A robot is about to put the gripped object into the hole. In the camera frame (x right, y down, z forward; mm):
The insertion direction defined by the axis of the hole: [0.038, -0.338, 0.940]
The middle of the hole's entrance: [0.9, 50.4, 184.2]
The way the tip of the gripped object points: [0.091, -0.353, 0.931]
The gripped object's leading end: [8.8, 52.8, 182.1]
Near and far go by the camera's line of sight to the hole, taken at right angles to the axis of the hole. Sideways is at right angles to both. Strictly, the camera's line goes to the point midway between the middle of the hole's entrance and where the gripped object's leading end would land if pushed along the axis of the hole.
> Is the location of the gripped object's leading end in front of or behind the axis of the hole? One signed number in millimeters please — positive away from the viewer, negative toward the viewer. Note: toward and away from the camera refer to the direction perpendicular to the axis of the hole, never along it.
2

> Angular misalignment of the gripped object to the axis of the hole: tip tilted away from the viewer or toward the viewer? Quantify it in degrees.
Toward, 1°

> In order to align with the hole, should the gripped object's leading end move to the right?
No

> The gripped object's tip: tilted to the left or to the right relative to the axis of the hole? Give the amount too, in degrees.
Right, 3°
